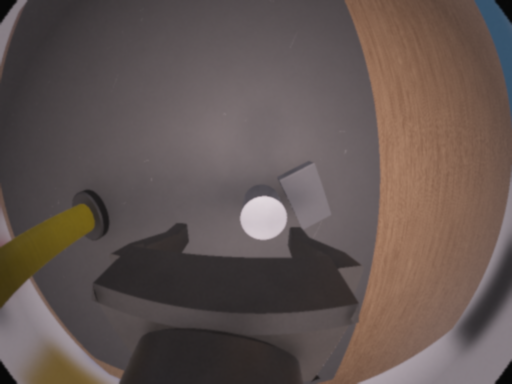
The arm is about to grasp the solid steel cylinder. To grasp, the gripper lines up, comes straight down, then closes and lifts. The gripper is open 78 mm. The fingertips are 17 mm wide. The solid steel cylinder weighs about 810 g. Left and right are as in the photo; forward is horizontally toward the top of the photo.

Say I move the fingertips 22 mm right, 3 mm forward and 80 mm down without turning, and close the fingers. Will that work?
Yes

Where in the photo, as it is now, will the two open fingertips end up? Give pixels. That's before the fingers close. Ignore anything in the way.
(227, 200) and (294, 202)

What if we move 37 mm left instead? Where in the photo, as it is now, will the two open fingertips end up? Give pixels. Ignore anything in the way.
(148, 230) and (239, 237)

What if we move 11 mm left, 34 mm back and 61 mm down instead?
(199, 236) and (267, 239)

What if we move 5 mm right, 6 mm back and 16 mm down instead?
(200, 232) and (290, 235)

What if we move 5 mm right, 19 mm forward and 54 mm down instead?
(207, 193) and (285, 195)

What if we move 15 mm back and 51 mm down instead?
(204, 225) and (279, 227)

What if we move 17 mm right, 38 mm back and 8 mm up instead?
(211, 279) and (305, 280)

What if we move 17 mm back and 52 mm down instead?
(205, 226) and (278, 229)

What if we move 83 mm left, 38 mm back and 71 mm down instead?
(150, 232) and (206, 237)
